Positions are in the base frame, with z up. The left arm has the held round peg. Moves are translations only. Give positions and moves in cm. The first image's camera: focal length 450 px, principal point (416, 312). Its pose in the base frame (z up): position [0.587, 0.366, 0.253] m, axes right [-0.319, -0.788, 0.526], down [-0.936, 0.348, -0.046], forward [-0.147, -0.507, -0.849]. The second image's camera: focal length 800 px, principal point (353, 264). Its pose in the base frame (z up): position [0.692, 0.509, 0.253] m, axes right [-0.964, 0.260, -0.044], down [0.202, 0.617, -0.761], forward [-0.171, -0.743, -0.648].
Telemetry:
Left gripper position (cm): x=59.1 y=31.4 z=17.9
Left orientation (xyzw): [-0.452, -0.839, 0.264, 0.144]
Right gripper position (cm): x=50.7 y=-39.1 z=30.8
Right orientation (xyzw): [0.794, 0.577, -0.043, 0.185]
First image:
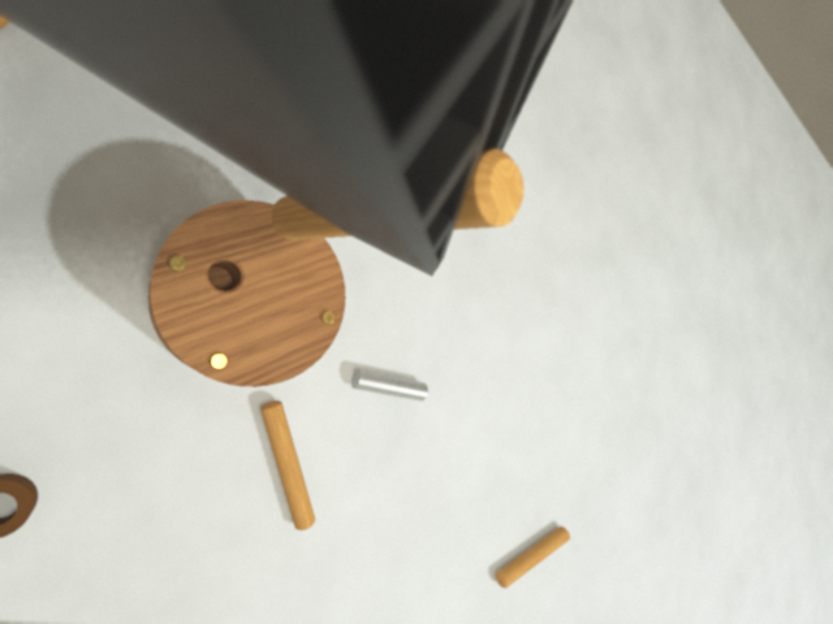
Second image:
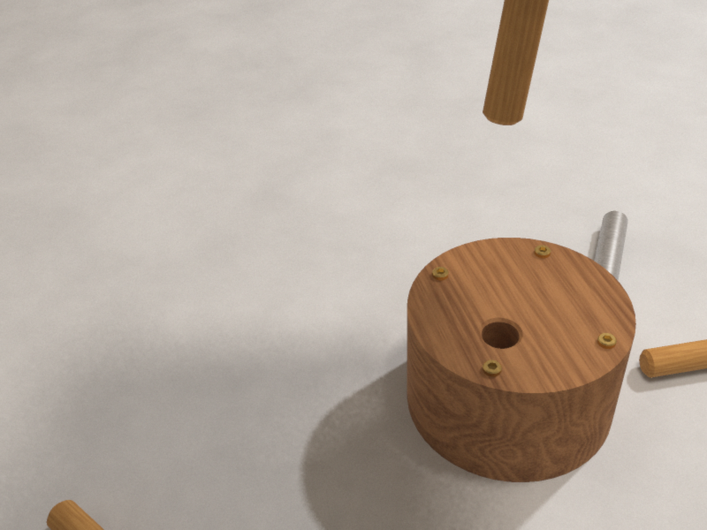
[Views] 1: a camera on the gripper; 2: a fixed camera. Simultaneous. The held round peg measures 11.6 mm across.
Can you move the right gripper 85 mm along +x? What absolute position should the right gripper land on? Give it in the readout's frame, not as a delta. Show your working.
Now at x=50.7 y=-39.1 z=30.8
Move by x=8.5 y=0.0 z=0.0
x: 50.7 + 8.5 = 59.2
y: -39.1 + 0.0 = -39.1
z: 30.8 + 0.0 = 30.8
So: x=59.2 y=-39.1 z=30.8
